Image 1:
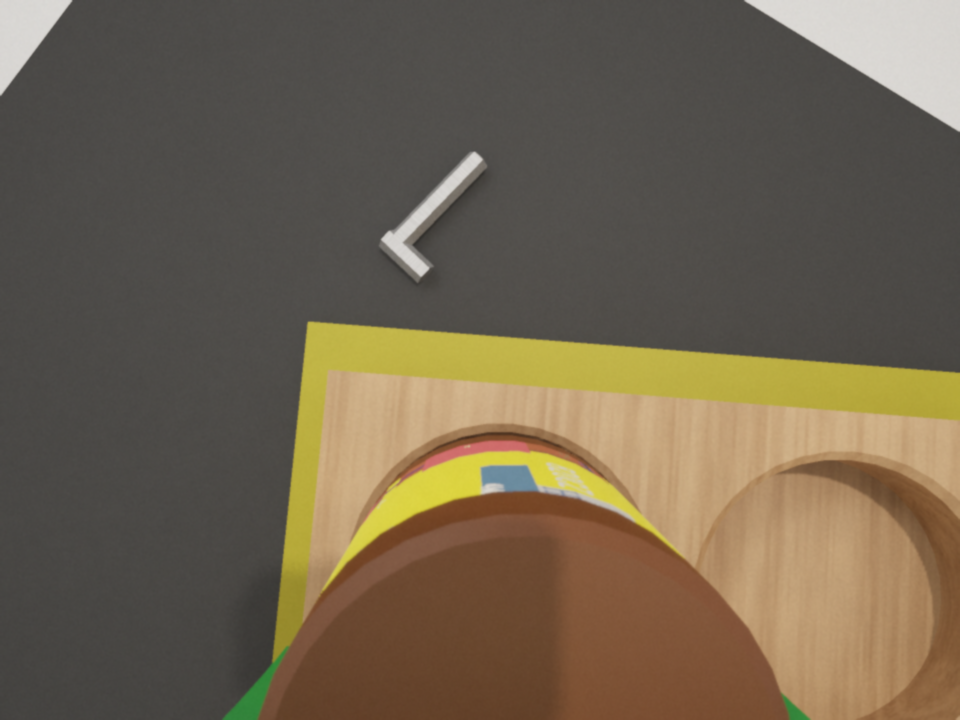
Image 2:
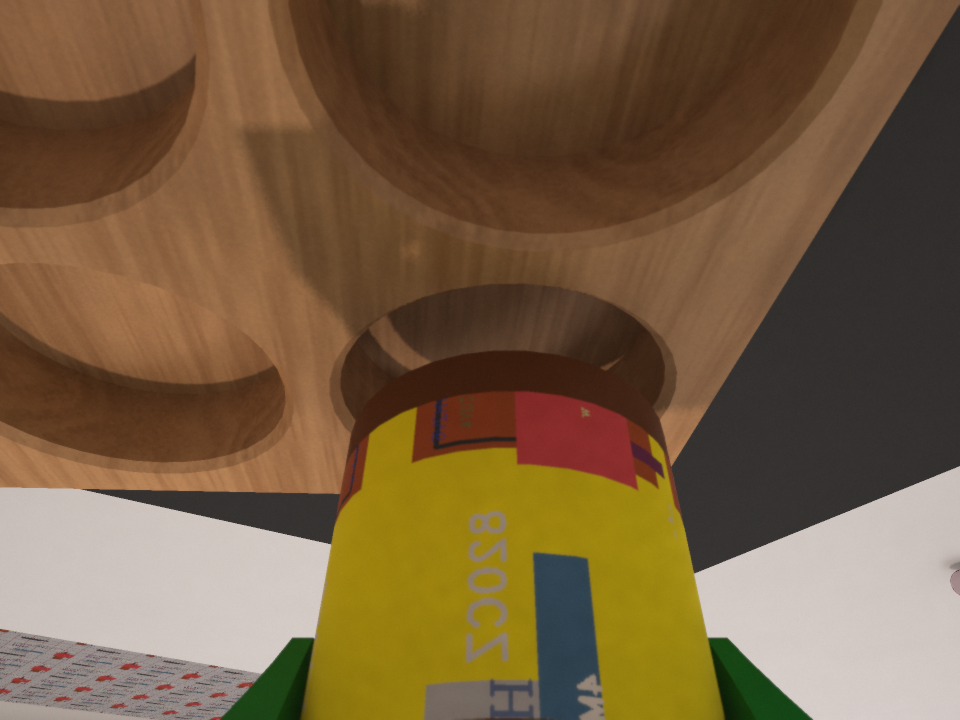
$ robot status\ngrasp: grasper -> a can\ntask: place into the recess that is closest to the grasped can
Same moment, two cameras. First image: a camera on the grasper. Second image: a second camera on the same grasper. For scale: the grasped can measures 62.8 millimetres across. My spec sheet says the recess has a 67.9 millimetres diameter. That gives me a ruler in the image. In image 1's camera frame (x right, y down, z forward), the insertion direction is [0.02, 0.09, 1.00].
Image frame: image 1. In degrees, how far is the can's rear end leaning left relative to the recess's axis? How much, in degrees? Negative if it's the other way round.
-2
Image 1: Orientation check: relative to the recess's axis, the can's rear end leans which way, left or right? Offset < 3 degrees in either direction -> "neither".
neither
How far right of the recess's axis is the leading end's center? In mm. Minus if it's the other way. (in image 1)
0
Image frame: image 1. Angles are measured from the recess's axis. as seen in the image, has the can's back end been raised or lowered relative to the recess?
it's been lowered.
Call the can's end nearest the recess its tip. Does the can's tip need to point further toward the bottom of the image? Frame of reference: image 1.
Yes
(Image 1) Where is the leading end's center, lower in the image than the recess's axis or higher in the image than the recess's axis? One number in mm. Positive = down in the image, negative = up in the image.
-2
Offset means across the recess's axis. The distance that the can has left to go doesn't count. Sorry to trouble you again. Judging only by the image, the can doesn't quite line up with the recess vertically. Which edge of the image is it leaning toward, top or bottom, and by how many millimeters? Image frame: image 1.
Top, 2 mm
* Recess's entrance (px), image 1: (500, 580)
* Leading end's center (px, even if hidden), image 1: (499, 579)
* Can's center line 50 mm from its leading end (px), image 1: (512, 690)
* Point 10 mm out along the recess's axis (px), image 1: (501, 589)
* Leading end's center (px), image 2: (506, 450)
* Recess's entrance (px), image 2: (502, 401)
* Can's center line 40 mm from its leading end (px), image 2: (509, 648)
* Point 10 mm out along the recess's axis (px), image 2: (504, 442)
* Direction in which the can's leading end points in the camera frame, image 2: [0.01, -0.72, 0.69]
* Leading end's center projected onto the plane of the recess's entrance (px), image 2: (504, 407)
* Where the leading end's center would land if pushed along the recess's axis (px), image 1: (498, 569)
